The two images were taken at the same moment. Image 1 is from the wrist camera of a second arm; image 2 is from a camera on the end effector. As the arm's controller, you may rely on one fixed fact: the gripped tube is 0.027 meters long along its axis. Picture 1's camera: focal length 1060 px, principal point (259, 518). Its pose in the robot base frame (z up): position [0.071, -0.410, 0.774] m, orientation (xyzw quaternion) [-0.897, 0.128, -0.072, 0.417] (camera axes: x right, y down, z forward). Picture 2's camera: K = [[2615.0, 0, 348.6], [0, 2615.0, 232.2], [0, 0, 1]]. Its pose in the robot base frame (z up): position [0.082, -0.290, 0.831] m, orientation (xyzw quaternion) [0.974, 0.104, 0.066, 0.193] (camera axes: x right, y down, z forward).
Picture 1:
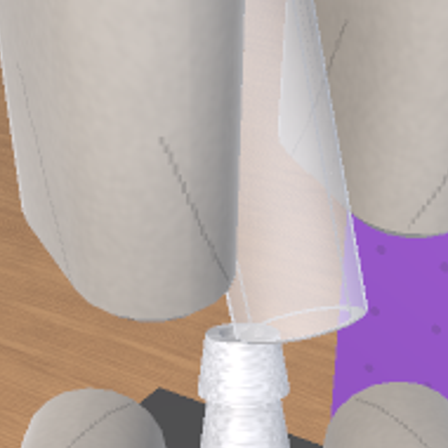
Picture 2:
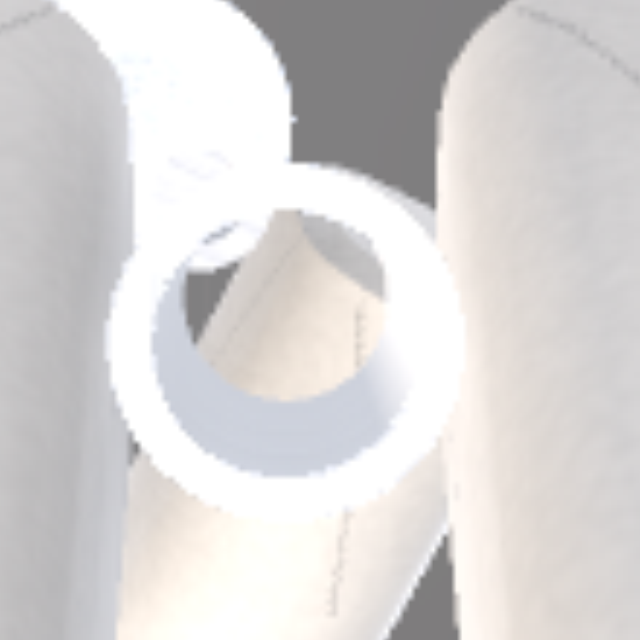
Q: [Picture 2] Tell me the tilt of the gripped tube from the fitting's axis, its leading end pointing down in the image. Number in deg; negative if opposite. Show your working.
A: Leading end at (285, 298)
20 mm back along its center line: (286, 330)
If it were straight, that would be at (370, 405)
The difference has a component of 75.4 px up in the image
At about 27.54 px/mm, that's 75.4 / 27.54 = 2.7 mm
Its rear end leans asin(2.7 / 20) = 8° that way, so its leading end points down in the image
Answer: +8
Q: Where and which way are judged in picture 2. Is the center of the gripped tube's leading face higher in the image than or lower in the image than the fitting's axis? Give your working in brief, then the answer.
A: Leading end at (285, 298), fitting at (199, 196)
Gap along the axis ≈ 1.3 mm
Pushed straight on, it lands at (281, 292)
Its miss has a component of 99.2 px down in the image
Scale that way ≈ 22.79 px/mm
Offset = 99.2 / 22.79 = 4.4 mm
Answer: Lower
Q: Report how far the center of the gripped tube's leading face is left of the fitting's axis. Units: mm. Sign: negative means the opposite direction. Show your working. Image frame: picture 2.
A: Leading end at (285, 298), fitting at (199, 196)
Gap along the axis ≈ 1.3 mm
Pushed straight on, it lands at (281, 292)
Its miss has a component of 81.8 px right
Scale that way ≈ 22.96 px/mm
Offset = 81.8 / 22.96 = 3.6 mm
Answer: -3.6
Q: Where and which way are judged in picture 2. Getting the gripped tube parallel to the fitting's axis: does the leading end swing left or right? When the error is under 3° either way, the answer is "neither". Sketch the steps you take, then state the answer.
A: Leading end at (285, 298)
20 mm back along its center line: (286, 330)
If it were straight, that would be at (370, 405)
The difference has a component of 82.3 px left
At about 27.82 px/mm, that's 82.3 / 27.82 = 3.0 mm
Its rear end leans asin(3.0 / 20) = 9° that way, so its leading end points right
Answer: Left
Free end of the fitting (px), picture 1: (242, 332)
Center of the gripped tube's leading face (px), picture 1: (301, 324)
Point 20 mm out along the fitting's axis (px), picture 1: (236, 91)
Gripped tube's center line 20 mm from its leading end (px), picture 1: (252, 80)
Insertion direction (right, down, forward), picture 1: [0.02, 0.90, 0.44]
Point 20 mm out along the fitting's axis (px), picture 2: (265, 281)
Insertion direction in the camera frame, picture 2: [-0.17, -0.17, 0.97]
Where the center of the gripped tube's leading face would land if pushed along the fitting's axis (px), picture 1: (301, 338)
